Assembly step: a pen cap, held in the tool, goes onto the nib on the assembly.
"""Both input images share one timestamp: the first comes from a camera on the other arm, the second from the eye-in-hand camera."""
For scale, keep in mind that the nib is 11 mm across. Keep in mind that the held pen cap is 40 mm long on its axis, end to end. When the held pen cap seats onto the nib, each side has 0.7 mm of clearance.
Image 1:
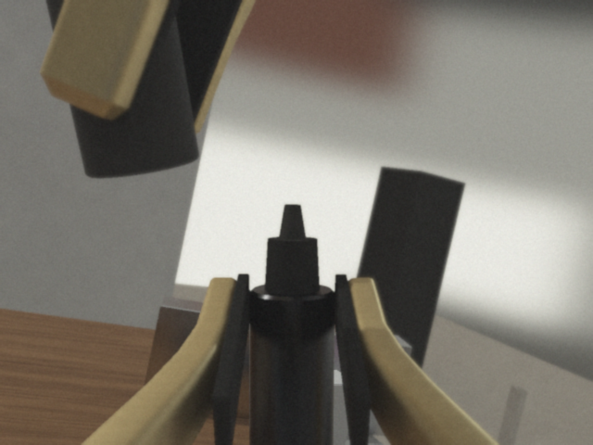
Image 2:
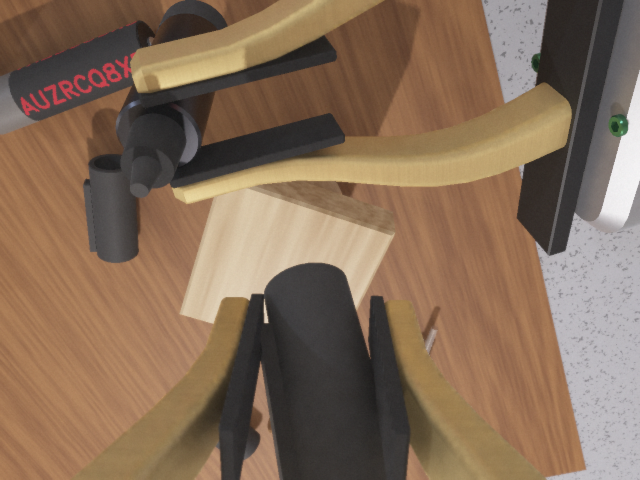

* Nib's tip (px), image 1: x=292, y=204
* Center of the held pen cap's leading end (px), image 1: x=144, y=166
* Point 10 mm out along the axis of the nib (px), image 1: x=292, y=152
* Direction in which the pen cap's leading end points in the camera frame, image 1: [0.12, 0.96, 0.26]
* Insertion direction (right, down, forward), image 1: [-0.01, 1.00, 0.07]
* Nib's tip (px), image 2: x=139, y=190
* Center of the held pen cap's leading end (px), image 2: x=305, y=288
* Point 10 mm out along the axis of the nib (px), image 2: x=125, y=228
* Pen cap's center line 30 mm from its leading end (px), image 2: x=340, y=438
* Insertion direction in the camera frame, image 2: [0.01, -0.69, 0.72]
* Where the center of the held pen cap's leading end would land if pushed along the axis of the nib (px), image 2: x=306, y=264
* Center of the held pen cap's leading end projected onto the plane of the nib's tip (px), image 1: x=144, y=209

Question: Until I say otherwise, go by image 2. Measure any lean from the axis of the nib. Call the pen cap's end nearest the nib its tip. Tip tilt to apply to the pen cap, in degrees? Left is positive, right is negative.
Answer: -13.3°

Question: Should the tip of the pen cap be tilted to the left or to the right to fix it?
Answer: The tip should be tilted to the right.

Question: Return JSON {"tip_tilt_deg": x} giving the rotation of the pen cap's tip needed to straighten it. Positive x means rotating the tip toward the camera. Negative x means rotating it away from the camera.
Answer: {"tip_tilt_deg": -3.3}

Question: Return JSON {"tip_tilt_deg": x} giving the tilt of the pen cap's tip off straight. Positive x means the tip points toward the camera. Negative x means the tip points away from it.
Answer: {"tip_tilt_deg": 3.3}

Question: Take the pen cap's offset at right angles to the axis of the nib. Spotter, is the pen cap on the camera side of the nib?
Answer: No

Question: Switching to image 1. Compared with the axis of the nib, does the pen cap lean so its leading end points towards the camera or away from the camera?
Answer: Away
